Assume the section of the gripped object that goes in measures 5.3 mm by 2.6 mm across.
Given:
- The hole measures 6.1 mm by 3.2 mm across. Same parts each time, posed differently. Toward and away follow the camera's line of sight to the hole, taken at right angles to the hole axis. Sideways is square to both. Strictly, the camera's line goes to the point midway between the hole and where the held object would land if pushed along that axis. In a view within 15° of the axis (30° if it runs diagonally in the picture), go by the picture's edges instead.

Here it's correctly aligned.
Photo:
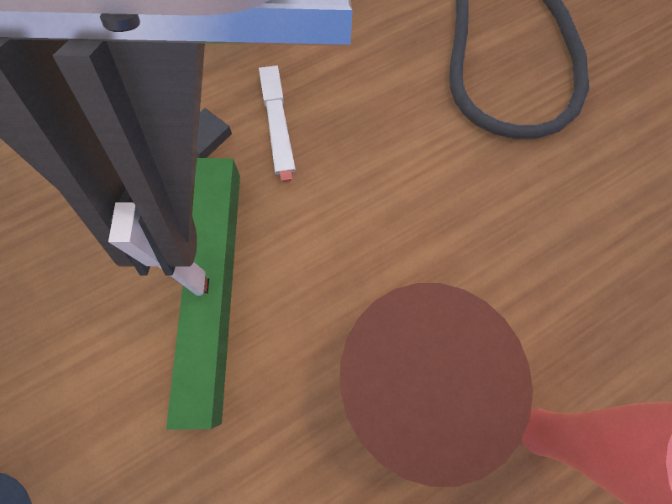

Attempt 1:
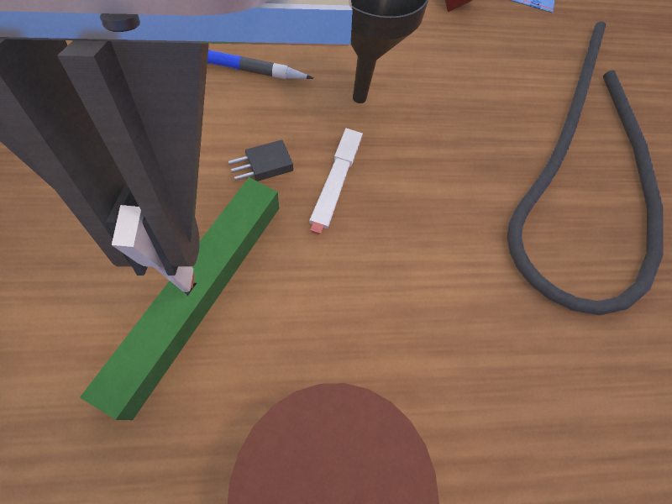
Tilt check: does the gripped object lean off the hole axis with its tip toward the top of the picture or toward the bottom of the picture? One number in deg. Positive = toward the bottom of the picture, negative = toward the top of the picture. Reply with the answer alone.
-8
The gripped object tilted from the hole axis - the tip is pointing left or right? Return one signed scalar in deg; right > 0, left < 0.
-2
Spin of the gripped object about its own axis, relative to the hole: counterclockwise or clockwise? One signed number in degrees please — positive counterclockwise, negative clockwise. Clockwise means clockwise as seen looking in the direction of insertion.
25
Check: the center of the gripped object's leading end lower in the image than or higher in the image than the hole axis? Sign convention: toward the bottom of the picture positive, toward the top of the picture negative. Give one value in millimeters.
-0.4
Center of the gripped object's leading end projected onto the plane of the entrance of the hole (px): (194, 286)

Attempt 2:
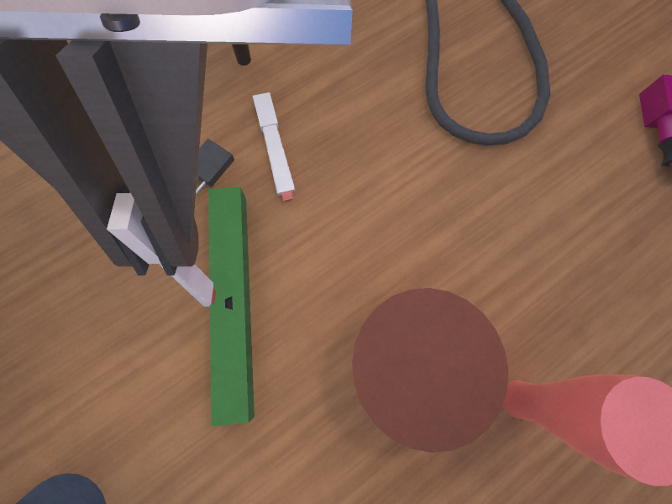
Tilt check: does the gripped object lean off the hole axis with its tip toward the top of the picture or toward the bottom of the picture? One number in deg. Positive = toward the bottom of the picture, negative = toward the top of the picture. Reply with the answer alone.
10
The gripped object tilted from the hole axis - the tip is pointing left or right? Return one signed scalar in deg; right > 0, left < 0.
4
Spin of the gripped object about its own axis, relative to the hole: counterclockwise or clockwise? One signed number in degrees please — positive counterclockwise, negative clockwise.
-5
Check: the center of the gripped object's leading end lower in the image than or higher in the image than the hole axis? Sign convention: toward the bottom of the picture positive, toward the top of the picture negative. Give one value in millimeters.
1.4
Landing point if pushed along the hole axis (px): (228, 306)

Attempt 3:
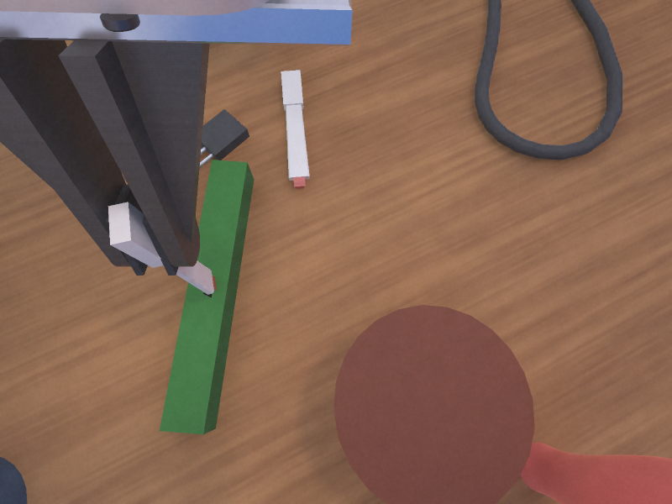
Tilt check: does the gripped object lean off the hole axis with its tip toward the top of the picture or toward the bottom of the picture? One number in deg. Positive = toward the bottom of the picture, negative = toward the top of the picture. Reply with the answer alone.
0
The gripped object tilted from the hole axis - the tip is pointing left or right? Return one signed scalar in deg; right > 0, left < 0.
2
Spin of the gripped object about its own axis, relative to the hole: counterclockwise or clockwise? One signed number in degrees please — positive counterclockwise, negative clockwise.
17
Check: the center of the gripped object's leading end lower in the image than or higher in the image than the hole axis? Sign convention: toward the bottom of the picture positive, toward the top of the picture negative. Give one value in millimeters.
-1.8
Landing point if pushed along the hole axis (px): (213, 284)

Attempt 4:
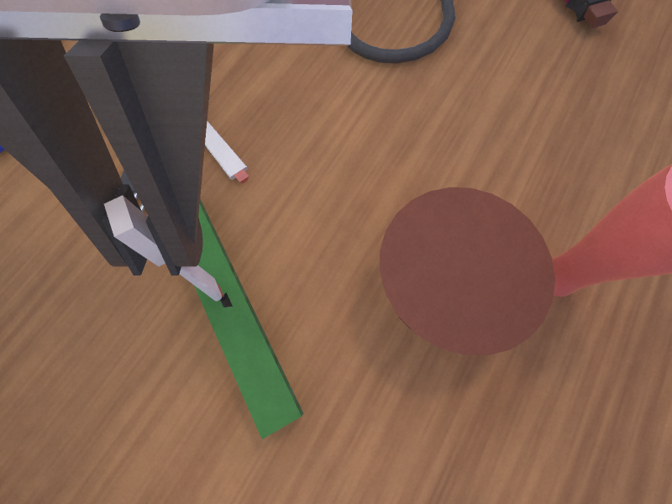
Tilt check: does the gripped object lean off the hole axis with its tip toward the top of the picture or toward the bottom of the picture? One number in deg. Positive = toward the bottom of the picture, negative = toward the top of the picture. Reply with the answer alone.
3
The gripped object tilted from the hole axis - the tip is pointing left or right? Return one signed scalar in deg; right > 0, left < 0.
6
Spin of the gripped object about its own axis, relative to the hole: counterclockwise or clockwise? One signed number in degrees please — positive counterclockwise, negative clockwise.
-1
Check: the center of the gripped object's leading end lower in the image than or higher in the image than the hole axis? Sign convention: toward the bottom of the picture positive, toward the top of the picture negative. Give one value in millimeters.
-2.8
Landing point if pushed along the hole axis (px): (220, 294)

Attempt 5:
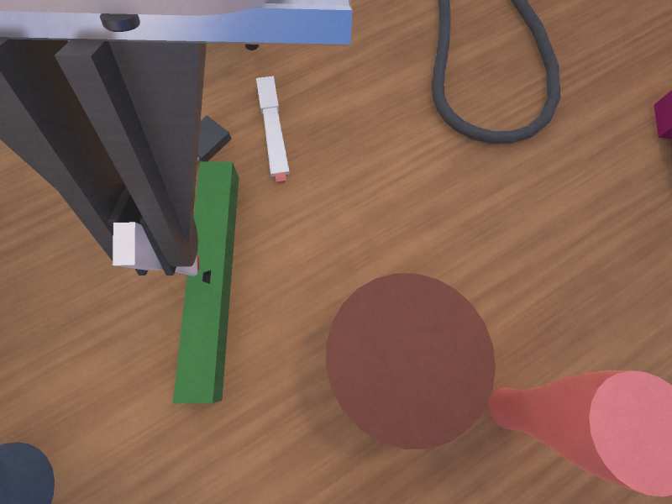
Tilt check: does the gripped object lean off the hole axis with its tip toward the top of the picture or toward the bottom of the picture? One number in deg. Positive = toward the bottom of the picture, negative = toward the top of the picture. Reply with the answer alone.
-12
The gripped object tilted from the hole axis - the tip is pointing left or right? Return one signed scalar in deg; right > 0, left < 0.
-4
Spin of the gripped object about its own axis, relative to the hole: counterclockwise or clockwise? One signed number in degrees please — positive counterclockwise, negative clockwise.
3
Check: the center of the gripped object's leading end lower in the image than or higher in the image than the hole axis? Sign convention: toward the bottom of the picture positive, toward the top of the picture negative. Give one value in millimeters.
-0.8
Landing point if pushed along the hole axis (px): (208, 275)

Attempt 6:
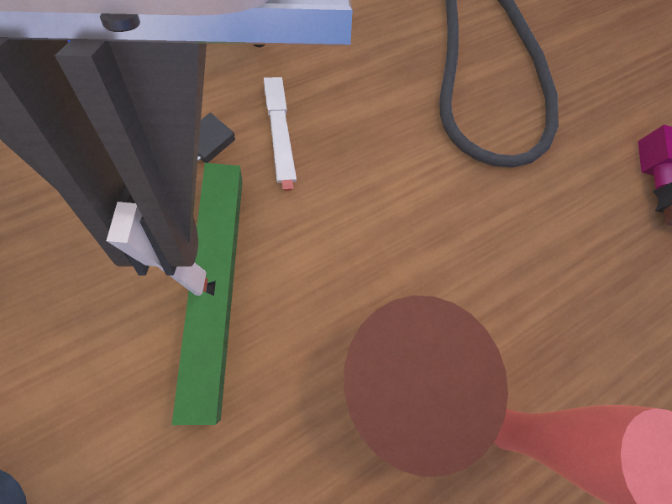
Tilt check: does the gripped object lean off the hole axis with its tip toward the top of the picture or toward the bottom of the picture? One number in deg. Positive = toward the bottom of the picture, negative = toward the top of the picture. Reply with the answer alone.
0
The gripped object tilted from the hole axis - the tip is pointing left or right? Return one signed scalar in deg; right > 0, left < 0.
7
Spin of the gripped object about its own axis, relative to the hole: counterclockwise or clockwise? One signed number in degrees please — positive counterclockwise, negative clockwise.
-4
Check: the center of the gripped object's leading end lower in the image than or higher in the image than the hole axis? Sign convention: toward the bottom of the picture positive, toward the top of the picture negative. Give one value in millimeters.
0.6
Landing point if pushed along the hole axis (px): (206, 289)

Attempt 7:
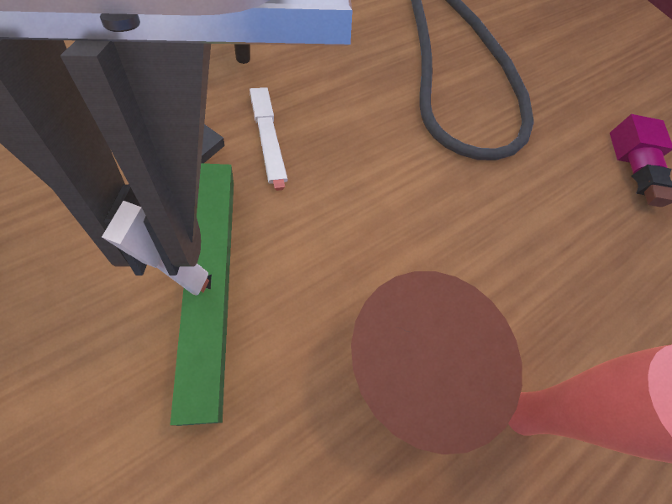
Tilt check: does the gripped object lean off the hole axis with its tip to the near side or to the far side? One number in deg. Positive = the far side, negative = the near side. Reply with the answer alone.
3
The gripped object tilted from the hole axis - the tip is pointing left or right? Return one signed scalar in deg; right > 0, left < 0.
10
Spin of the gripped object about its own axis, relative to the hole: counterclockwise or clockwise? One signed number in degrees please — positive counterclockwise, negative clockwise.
-23
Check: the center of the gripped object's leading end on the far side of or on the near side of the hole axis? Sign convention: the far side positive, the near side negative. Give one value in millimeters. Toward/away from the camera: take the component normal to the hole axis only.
-1.6
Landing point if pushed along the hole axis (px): (204, 286)
